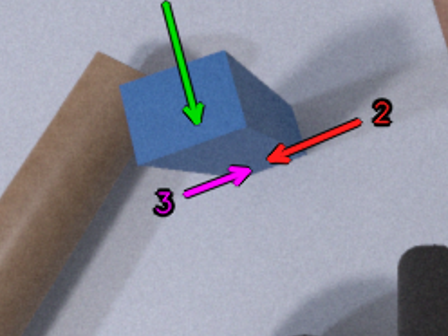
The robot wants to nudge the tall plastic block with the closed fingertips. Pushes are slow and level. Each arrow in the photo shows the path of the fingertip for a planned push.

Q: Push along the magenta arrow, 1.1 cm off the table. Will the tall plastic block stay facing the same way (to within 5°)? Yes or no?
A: No
